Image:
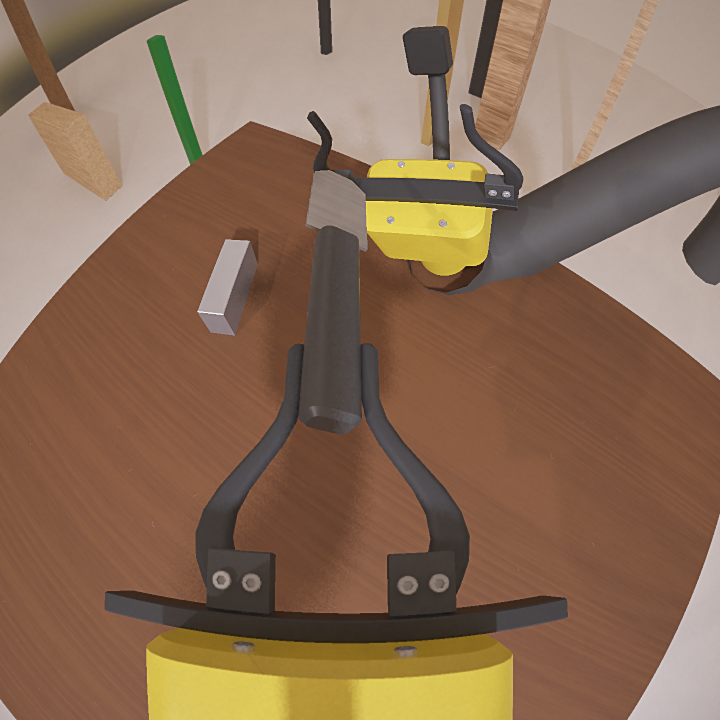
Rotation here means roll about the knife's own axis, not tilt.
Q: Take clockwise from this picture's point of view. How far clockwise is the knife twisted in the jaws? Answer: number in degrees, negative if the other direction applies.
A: 30.0
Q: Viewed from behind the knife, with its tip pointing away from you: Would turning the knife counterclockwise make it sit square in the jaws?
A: yes
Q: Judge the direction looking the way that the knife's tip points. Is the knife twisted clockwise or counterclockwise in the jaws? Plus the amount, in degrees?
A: clockwise, 30.0°
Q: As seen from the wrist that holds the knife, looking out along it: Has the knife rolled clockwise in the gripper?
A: yes
